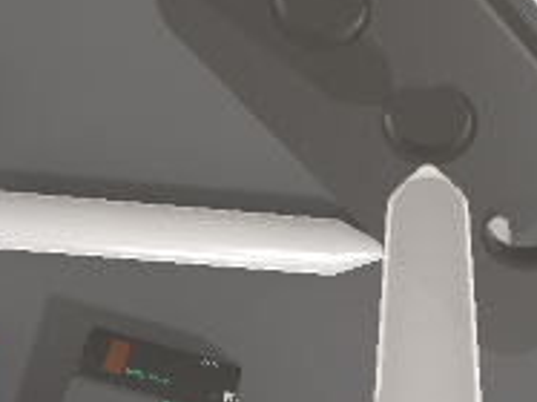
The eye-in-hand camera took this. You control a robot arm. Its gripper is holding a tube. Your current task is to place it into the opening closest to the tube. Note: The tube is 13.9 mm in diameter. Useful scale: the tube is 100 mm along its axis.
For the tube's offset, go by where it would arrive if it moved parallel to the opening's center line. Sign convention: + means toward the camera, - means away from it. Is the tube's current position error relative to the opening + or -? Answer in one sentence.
The error is -.
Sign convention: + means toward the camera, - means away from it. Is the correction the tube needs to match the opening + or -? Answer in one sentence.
The correction is +.
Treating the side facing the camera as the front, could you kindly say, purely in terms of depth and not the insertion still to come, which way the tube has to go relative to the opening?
Toward the front
